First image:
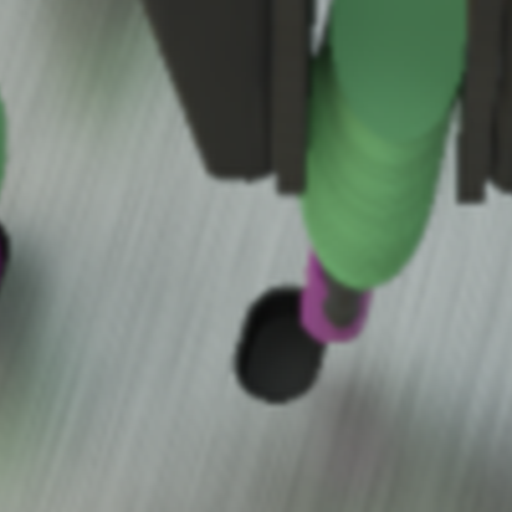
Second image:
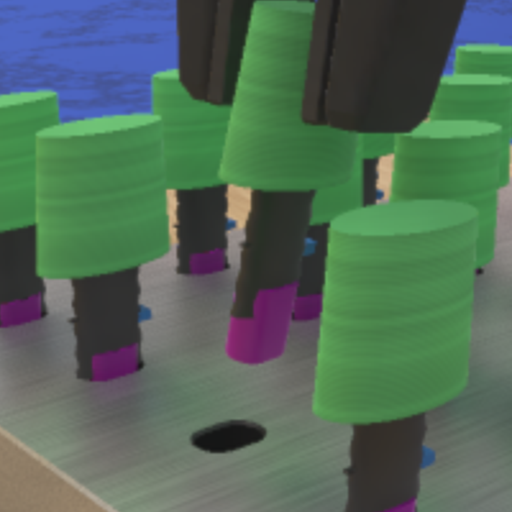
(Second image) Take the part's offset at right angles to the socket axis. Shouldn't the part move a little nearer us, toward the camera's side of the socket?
No
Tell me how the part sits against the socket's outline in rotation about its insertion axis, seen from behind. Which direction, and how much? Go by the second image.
Counterclockwise, 12 degrees
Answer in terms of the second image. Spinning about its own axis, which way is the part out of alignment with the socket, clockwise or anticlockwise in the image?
It's out anticlockwise.
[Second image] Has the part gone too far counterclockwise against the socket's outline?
Yes
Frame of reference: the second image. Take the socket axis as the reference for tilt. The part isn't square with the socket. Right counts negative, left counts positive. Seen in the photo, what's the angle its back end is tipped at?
-9°
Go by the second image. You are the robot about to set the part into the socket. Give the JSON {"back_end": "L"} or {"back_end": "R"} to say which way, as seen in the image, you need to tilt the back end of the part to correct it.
{"back_end": "L"}
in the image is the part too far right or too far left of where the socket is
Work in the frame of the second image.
too far right
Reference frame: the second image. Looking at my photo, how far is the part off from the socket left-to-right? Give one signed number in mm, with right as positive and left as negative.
+3 mm
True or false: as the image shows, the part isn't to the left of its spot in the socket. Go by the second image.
True
